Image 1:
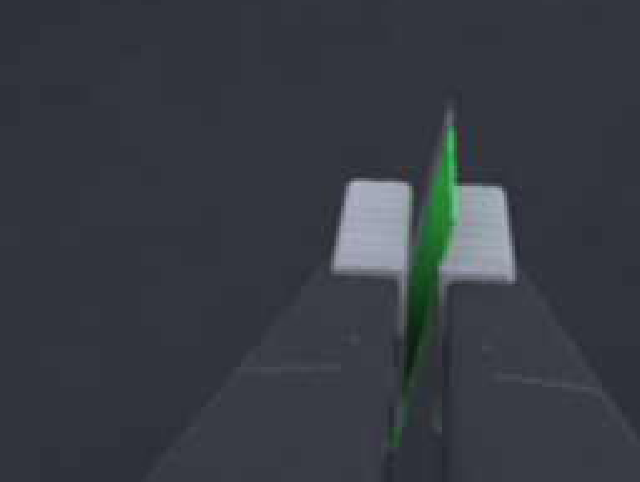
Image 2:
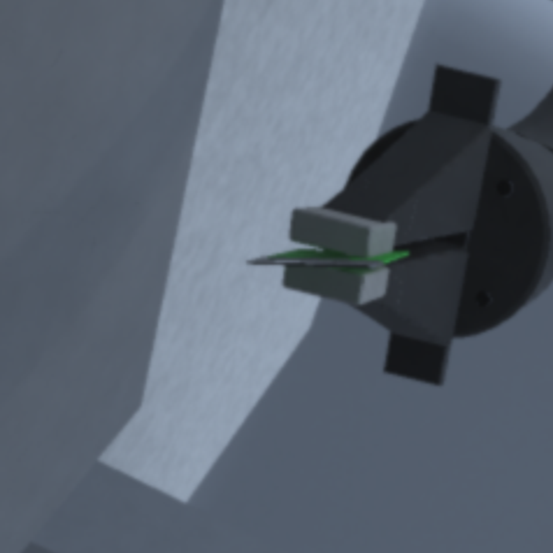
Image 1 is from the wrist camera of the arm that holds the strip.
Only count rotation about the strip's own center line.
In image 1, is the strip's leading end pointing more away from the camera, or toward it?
Away
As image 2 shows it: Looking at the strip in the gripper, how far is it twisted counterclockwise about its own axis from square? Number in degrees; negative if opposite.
11
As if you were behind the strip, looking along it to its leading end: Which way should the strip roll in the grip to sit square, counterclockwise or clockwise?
Counterclockwise
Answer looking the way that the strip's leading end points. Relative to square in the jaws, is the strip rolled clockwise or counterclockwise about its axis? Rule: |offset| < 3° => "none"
Clockwise
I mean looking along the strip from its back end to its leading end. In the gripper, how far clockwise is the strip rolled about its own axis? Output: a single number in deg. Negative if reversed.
11
